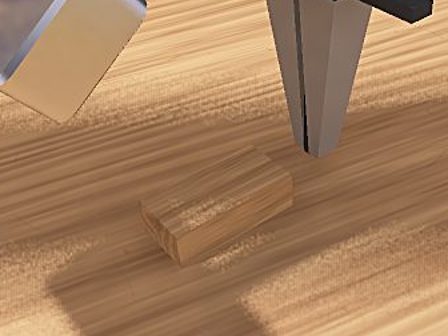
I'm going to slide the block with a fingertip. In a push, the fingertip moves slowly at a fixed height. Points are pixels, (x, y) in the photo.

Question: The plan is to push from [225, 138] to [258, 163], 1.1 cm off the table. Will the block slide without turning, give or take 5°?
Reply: No
